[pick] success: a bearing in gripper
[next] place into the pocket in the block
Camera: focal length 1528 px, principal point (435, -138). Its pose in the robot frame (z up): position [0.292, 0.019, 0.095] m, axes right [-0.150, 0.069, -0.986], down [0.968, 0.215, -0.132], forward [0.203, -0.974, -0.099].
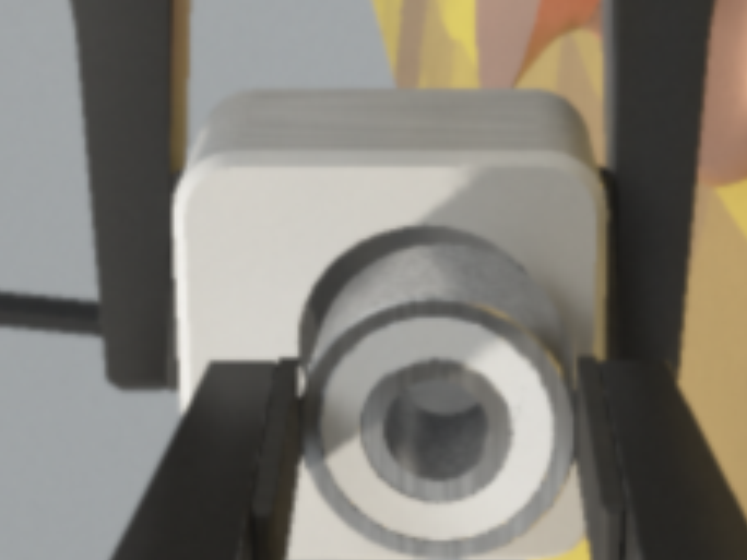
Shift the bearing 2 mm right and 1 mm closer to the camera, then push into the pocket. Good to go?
No. That move goes the wrong way. Swing the bearing's back end 4° right and 5° farther from the camera, pivoting on its leading end. Shift the bearing 2 mm left and 1 mm closer to the camera. Then guide it straight in.
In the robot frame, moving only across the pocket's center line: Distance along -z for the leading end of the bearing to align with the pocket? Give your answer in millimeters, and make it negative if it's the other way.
-2
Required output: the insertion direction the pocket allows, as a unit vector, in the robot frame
[0.00, -1.00, -0.07]
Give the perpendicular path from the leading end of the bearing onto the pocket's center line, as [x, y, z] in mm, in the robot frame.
[-0.3, -0.1, 2.0]
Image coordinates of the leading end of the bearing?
(444, 367)
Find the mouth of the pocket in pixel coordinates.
(425, 343)
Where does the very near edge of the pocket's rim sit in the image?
(425, 225)
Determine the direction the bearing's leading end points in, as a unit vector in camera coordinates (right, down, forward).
[0.06, -0.13, 0.99]
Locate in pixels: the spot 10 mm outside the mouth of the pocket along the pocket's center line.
(424, 397)
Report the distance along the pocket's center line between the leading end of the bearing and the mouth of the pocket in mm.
4 mm
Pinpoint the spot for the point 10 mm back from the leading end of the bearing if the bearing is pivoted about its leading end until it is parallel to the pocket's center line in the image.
(444, 425)
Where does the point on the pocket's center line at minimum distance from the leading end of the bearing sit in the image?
(424, 362)
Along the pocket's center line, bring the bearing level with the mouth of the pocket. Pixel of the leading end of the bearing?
(444, 349)
